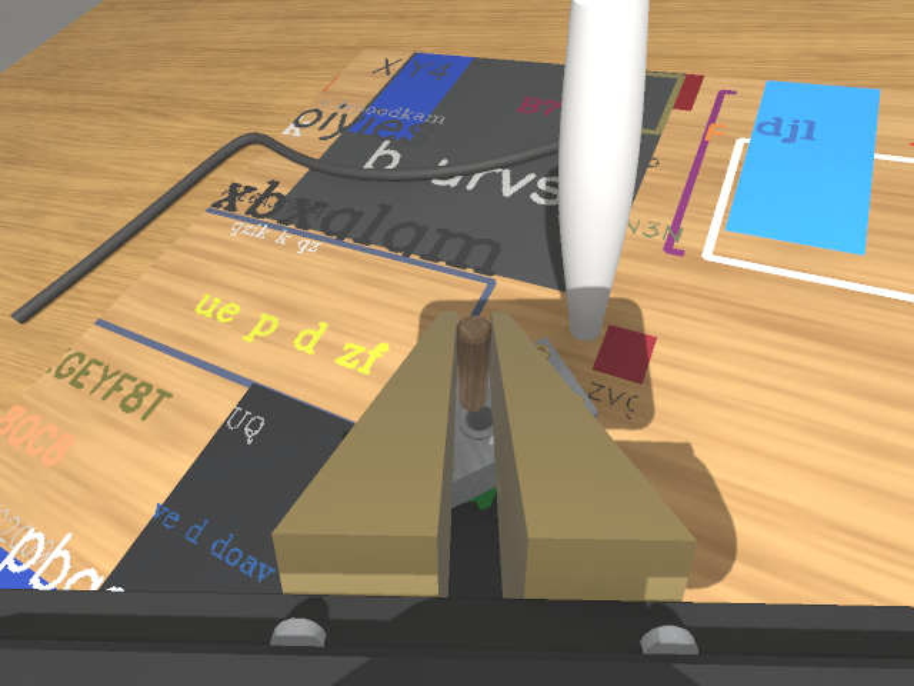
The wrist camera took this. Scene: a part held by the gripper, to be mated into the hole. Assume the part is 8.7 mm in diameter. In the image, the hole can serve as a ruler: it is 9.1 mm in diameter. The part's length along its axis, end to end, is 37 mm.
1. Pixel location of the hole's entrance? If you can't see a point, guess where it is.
x=479, y=416
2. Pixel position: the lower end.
x=472, y=399
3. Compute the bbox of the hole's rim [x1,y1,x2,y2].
[466, 404, 493, 429]
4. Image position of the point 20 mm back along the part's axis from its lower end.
x=473, y=364
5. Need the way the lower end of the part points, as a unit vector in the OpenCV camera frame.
[0.01, 0.58, 0.82]
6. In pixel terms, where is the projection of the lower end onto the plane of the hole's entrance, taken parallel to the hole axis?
x=477, y=416
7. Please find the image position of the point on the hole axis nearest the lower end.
x=475, y=400
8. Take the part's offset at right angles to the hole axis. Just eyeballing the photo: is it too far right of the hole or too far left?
It's too far left.
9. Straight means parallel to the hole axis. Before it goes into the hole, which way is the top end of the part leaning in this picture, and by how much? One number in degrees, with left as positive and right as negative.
-8°
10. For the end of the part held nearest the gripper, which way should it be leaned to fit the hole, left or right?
left
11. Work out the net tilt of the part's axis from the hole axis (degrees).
9
